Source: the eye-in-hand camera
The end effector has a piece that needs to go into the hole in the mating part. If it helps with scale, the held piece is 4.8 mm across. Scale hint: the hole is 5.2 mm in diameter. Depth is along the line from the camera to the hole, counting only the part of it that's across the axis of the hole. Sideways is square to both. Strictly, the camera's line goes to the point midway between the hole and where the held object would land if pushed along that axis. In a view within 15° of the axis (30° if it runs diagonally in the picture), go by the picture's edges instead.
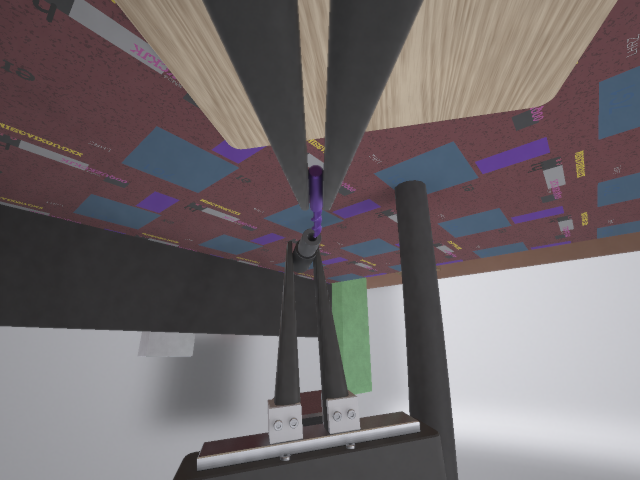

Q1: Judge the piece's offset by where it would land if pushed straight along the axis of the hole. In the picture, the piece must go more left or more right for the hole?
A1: More left
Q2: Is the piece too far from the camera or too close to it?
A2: Too close to the camera, by 2.6 mm.
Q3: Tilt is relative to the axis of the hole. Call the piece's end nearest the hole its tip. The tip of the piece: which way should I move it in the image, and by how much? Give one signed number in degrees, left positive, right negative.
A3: 8°
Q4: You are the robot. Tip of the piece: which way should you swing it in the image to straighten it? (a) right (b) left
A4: b
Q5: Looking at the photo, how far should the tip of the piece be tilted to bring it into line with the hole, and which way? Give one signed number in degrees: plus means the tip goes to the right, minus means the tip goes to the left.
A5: -8°
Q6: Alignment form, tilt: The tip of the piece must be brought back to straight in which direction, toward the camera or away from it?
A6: The tip must be brought back 11° toward the camera.
